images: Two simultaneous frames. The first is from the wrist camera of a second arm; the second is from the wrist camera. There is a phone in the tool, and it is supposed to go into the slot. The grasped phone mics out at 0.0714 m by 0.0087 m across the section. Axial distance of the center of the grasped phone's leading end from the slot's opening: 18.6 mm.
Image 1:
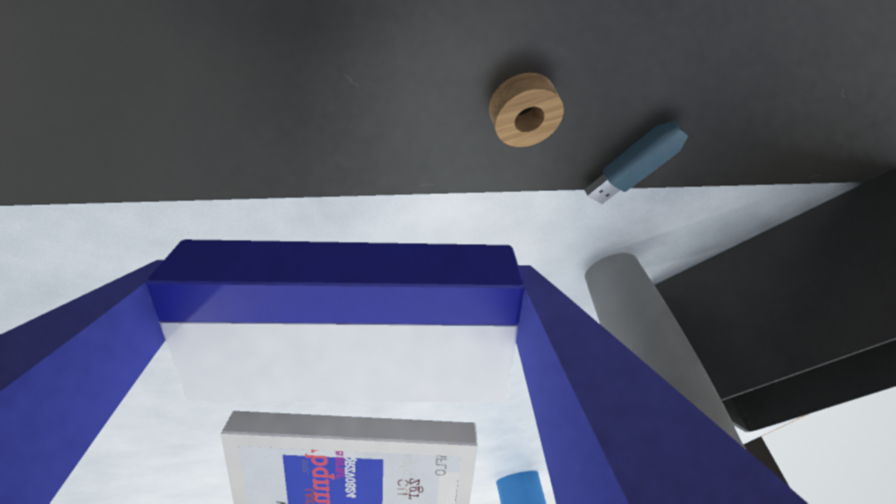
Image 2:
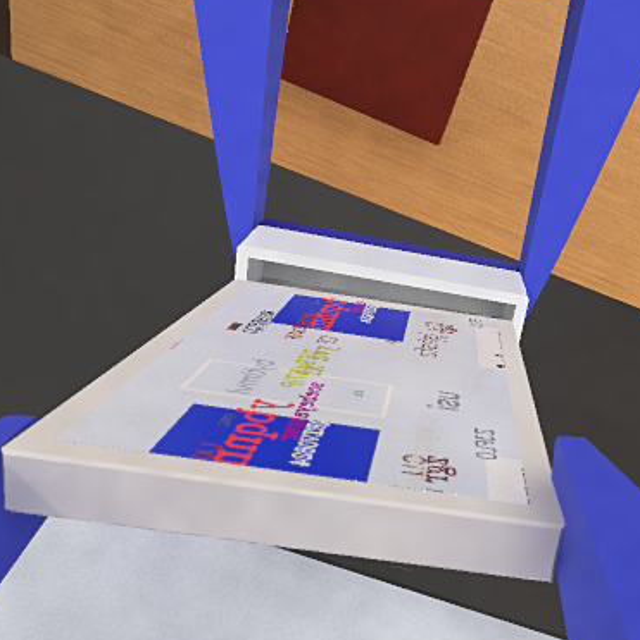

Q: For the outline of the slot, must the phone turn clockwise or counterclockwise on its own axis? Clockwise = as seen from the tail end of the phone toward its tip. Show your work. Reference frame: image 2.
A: Across its tip, its midline runs from [237, 295] to [507, 336]
Matched to the slot, that would run from [237, 291] to [507, 340]
So it's rolled about 2° counterclockwise
So: clockwise
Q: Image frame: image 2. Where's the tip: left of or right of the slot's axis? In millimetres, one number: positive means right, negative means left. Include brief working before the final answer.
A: Tip at [373, 316], slot at [381, 302]
Gap along the axis ≈ 18.6 mm
Pushed straight in, it lands at [379, 295]
Its miss has a component of 4.0 px left
Scale that way ≈ 3.61 px/mm
Offset = 4.0 / 3.61 = 1.1 mm
So: -1.1
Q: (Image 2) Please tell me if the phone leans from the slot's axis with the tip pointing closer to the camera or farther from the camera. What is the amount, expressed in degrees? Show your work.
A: If it were straight, the phone would be seen about 19° from end-on
It's seen about 14° from end-on
Its tail end leans 19 - 14 = 5° closer to the camera, so its tip points farther from the camera
So: farther, 5 degrees
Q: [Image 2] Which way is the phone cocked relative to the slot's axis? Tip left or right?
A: right
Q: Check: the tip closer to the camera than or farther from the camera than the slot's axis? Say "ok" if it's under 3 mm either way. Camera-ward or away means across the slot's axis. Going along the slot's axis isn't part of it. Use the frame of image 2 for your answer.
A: ok
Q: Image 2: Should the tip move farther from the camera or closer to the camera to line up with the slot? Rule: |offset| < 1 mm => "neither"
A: farther
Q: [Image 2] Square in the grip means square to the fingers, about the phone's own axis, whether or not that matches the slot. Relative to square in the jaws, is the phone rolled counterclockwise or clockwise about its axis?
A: clockwise
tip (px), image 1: [352, 426]
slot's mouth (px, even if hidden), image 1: [353, 374]
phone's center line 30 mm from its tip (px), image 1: [354, 496]
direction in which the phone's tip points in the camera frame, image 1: [0.07, -0.89, -0.44]
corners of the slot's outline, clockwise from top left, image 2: [248, 257], [516, 304], [507, 344], [244, 299]
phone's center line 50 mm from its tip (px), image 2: [349, 372]
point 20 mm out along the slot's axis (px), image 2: [376, 325]
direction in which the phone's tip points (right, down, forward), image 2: [-0.02, -0.33, 0.94]
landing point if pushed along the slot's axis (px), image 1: [348, 380]
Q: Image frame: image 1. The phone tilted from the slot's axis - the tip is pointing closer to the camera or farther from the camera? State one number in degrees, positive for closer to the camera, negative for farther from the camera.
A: -4
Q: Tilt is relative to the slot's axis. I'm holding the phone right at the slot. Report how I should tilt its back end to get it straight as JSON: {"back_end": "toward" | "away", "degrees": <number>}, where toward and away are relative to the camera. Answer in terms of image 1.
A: {"back_end": "away", "degrees": 4}
